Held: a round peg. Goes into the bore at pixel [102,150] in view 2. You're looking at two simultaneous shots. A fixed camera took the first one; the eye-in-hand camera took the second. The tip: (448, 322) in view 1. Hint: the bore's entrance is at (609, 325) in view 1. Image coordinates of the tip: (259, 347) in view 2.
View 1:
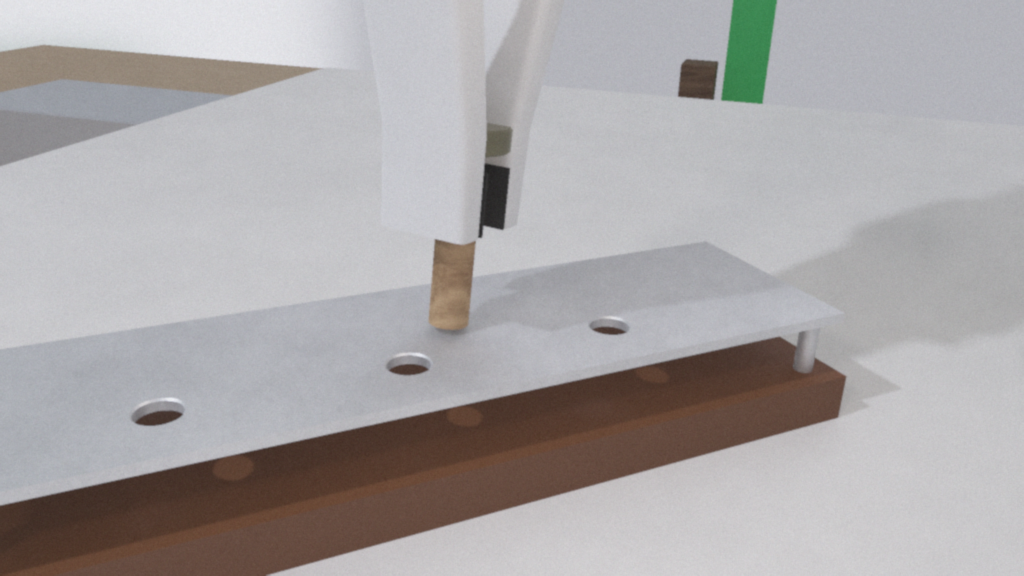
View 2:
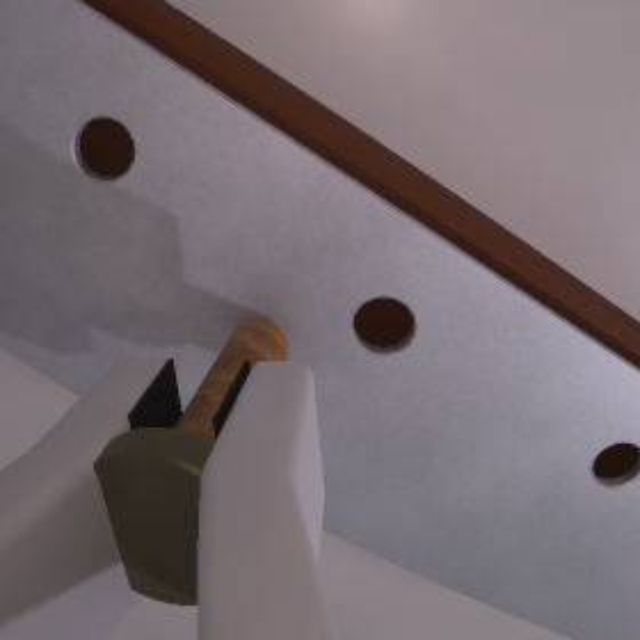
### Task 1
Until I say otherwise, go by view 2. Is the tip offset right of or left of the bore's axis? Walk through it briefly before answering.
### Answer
Tip at (259, 347), bore at (102, 150)
Gap along the axis ≈ 1.5 mm
Pushed straight in, it lands at (260, 343)
Its miss has a component of 134.2 px right
Scale that way ≈ 6.15 px/mm
Offset = 134.2 / 6.15 = 21.8 mm
=> Right

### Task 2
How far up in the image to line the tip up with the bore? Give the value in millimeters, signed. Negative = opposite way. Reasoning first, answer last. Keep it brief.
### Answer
Tip at (259, 347), bore at (102, 150)
Gap along the axis ≈ 1.5 mm
Pushed straight in, it lands at (260, 343)
Its miss has a component of 202.1 px down in the image
Scale that way ≈ 6.16 px/mm
Offset = 202.1 / 6.16 = 32.8 mm
=> 32.8

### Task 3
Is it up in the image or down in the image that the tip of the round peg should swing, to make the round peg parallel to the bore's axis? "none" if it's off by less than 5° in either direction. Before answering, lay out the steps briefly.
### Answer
Tip at (259, 347)
30 mm back along its center line: (205, 449)
If it were straight, that would be at (231, 454)
The difference has a component of 4.7 px up in the image
At about 6.68 px/mm, that's 4.7 / 6.68 = 0.7 mm
Its back end leans asin(0.7 / 30) = 1° that way, so its tip points down in the image
=> none

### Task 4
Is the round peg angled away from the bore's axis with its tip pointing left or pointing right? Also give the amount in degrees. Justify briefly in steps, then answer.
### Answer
Tip at (259, 347)
30 mm back along its center line: (205, 449)
If it were straight, that would be at (231, 454)
The difference has a component of 25.0 px left
At about 7.7 px/mm, that's 25.0 / 7.7 = 3.2 mm
Its back end leans asin(3.2 / 30) = 6° that way, so its tip points right
=> Right, 6°
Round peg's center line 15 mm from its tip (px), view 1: (453, 262)
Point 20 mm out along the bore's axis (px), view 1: (615, 248)
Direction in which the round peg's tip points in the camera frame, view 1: [-0.10, 0.95, 0.31]
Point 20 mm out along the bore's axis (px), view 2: (53, 184)
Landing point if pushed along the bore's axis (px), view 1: (448, 328)

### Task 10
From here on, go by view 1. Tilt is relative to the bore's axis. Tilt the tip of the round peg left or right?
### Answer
Right

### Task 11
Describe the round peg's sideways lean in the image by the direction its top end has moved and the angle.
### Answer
Right, 4°
